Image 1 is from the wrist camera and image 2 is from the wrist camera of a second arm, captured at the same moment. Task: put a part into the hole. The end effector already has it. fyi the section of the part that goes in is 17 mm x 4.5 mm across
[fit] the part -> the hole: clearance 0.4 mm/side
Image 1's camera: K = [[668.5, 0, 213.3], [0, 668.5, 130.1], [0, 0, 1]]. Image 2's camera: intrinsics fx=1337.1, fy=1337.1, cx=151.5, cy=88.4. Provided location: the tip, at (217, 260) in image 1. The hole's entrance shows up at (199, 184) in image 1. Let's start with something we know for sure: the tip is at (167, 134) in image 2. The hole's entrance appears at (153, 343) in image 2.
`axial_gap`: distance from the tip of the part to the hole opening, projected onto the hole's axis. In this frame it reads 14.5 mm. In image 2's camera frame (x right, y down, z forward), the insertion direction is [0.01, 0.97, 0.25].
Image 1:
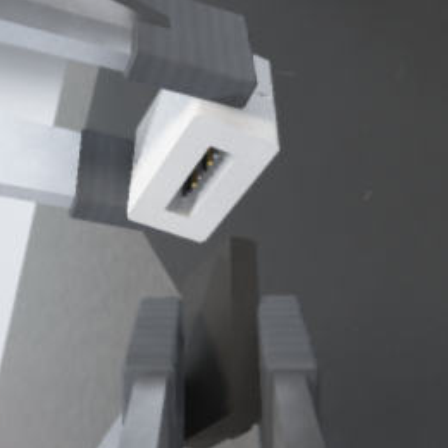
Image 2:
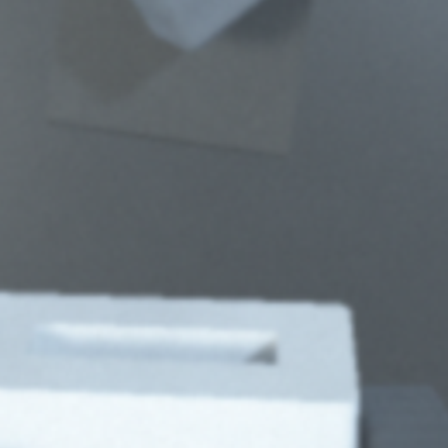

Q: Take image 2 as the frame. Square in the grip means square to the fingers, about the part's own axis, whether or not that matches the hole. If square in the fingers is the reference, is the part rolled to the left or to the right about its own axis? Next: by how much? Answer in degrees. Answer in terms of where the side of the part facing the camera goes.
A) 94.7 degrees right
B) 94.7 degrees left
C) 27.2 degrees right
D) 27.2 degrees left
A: D
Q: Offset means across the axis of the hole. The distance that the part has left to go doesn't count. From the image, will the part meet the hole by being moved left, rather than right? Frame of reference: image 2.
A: Yes
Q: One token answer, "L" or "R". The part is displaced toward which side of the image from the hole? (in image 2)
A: R
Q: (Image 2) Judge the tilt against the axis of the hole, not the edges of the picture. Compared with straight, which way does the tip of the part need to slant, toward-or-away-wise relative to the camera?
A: Away from the camera
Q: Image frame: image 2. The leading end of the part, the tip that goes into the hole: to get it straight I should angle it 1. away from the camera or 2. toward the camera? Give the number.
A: 1
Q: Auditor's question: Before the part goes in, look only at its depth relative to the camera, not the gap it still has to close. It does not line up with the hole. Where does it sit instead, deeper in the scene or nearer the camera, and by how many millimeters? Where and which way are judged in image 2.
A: Deeper in the scene, 3.6 mm
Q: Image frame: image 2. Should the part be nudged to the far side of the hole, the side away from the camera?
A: No
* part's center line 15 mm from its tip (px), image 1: (218, 354)
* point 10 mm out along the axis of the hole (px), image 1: (199, 229)
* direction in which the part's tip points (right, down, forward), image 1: [-0.01, -0.78, 0.63]
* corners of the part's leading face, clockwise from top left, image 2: (54, 111), (285, 145), (286, 160), (45, 124)
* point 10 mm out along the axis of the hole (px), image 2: (152, 211)
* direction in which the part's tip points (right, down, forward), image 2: [-0.13, 0.97, 0.20]
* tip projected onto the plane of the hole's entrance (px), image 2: (168, 322)
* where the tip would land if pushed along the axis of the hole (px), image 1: (216, 193)
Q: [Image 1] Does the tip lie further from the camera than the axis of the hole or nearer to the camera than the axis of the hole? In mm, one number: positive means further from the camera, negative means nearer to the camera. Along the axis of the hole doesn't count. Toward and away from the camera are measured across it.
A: +2.4
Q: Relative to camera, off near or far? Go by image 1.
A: Far
